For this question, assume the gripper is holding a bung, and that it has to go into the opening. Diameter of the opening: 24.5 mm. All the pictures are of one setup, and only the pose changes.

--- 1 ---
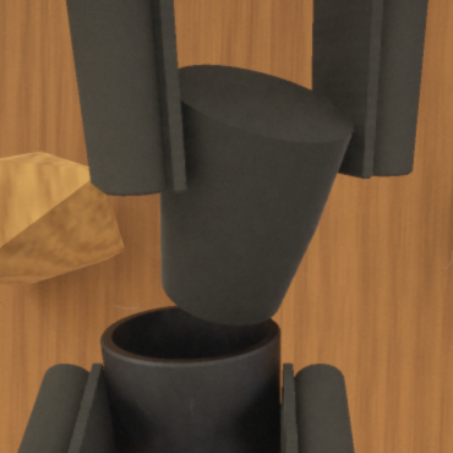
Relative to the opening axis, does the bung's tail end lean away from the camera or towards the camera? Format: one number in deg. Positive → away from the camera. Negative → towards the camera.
-17
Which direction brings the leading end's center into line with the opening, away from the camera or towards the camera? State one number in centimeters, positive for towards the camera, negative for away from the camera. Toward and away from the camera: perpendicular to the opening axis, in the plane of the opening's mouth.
0.91
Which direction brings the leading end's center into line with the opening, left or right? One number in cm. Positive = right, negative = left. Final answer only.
-0.53
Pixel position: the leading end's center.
(222, 288)
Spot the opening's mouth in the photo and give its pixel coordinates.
(191, 330)

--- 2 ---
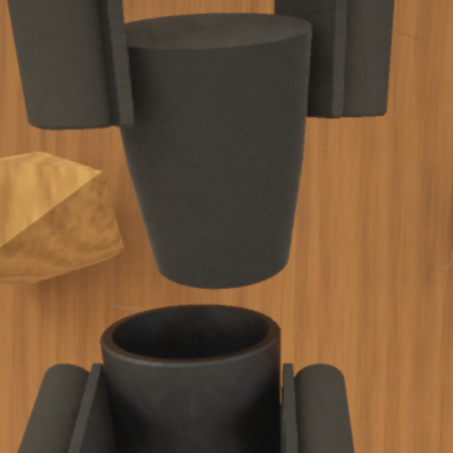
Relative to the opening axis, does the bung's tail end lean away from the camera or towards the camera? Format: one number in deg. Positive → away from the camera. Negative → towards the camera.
-12
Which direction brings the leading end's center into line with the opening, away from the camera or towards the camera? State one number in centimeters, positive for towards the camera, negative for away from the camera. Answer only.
0.23
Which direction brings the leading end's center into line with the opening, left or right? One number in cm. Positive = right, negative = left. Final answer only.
-0.55
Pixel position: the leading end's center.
(222, 257)
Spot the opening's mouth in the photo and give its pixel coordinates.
(191, 330)

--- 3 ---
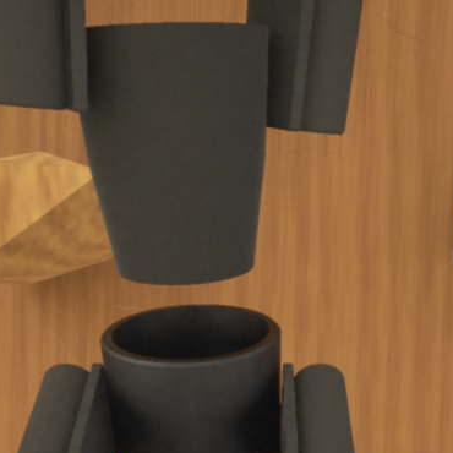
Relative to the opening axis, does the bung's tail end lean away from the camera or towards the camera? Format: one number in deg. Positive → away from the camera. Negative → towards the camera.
0
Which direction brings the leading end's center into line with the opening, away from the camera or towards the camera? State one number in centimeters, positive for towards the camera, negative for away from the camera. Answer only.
-0.01
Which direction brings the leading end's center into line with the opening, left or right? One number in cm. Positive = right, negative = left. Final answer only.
0.00
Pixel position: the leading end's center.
(186, 266)
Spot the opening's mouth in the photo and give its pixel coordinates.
(191, 330)

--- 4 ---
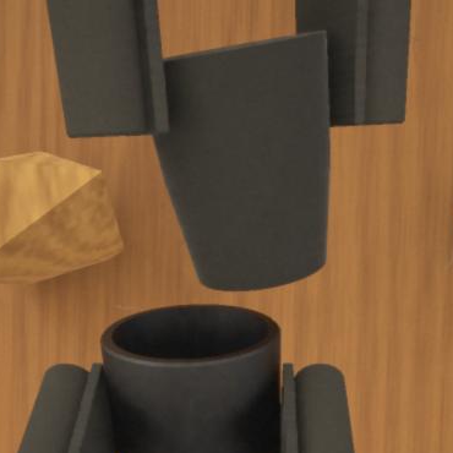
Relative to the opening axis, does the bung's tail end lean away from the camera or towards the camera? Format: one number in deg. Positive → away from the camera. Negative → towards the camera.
-3
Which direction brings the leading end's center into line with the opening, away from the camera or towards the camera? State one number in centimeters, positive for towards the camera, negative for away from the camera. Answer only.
0.42
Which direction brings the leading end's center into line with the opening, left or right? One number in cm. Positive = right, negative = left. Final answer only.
-1.14
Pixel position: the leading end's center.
(261, 267)
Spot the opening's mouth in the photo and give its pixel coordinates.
(191, 330)

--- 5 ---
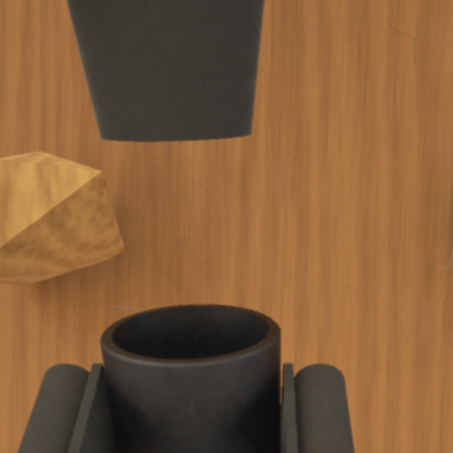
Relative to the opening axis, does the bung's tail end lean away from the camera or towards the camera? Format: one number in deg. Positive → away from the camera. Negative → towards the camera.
0
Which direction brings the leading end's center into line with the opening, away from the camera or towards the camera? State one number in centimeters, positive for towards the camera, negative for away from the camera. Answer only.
0.00
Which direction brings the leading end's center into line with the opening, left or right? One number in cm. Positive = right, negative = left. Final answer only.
0.00
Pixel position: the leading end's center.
(176, 135)
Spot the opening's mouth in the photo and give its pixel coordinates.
(191, 330)

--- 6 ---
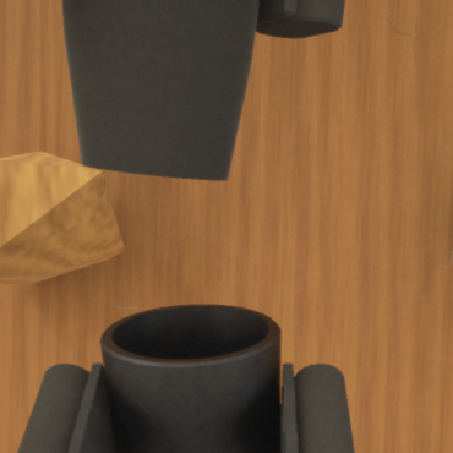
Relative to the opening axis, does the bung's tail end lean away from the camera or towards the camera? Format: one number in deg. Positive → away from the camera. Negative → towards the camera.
4
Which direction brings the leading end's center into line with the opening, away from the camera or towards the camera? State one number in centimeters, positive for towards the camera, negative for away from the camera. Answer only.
0.16
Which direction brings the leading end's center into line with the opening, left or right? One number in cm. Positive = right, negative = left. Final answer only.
0.32
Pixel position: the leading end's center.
(156, 172)
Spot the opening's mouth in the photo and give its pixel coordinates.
(191, 330)
